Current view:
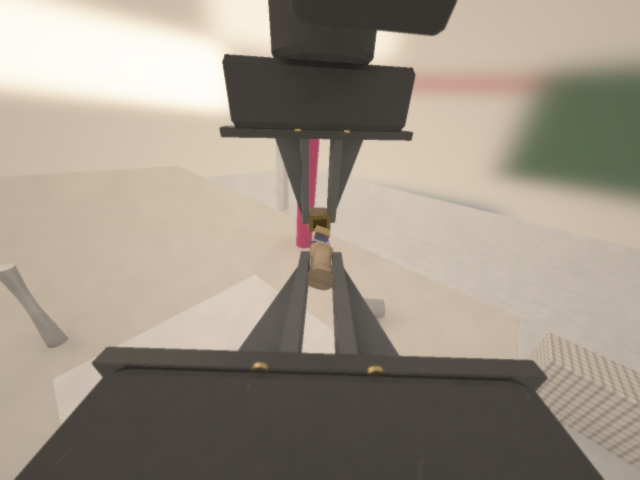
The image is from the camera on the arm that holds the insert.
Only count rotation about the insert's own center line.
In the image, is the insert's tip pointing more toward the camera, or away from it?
away
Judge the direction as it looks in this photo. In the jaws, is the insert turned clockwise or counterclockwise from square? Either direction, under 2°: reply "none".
clockwise
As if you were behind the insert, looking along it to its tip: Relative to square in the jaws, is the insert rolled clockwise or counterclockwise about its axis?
clockwise
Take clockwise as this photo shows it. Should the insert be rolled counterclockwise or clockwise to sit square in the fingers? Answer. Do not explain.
counterclockwise
